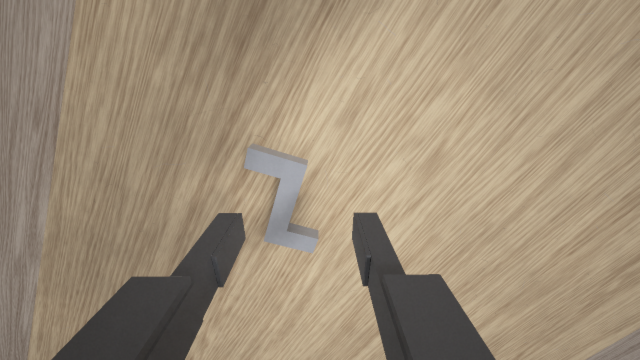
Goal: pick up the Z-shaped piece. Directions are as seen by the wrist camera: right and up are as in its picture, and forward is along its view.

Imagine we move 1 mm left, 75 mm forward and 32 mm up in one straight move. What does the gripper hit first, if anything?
Nothing

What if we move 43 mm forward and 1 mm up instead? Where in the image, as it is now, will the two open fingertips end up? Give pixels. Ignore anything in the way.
(263, 212) and (344, 212)

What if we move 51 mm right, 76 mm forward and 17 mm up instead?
(327, 190) and (395, 189)
